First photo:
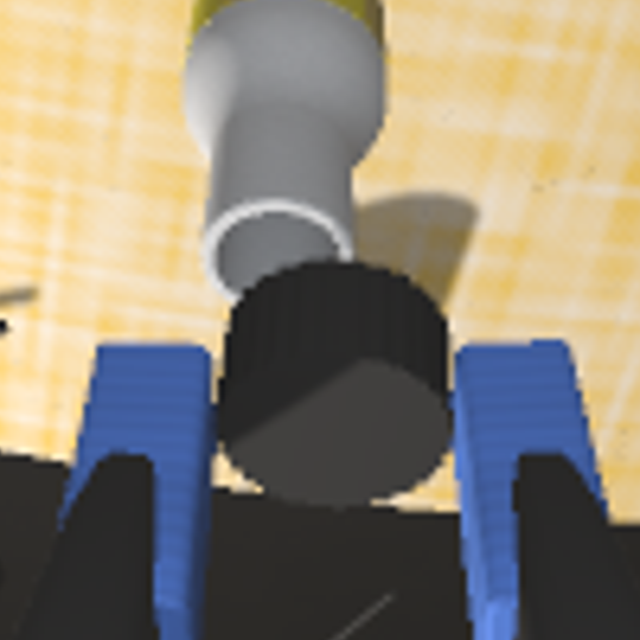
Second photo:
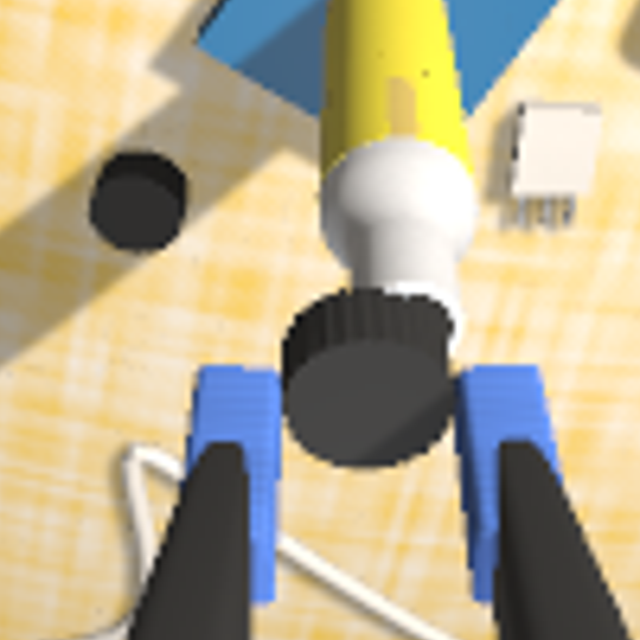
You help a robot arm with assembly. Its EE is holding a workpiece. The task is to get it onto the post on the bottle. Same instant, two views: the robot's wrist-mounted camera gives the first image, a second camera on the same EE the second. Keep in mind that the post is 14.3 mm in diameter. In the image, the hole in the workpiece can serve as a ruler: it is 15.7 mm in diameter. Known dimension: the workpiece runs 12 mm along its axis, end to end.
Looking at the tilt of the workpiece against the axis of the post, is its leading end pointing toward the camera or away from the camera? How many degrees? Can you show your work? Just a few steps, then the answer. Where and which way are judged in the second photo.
Leading end at [363, 352]
10 mm back along its center line: [368, 398]
If it were straight, that would be at [364, 401]
The difference has a component of 2.4 px toward the camera
At about 6.52 px/mm, that's 2.4 / 6.52 = 0.4 mm
Its rear end leans asin(0.4 / 10) = 2° that way, so its leading end points away from the camera
Answer: away, 2°
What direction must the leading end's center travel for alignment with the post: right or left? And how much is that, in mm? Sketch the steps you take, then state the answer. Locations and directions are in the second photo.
Leading end at [363, 352], post at [406, 328]
Gap along the axis ≈ 8.4 mm
Pushed straight on, it lands at [362, 314]
Its miss has a component of 42.9 px left
Scale that way ≈ 8.19 px/mm
Offset = 42.9 / 8.19 = 5.2 mm
Answer: right, 5.2 mm
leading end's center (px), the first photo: [337, 339]
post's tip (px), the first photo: [277, 261]
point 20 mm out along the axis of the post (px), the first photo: [272, 410]
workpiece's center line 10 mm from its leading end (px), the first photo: [334, 419]
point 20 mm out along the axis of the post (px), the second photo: [413, 423]
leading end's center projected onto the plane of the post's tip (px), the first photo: [336, 280]
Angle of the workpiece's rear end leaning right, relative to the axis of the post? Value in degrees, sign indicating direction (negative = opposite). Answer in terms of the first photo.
-2
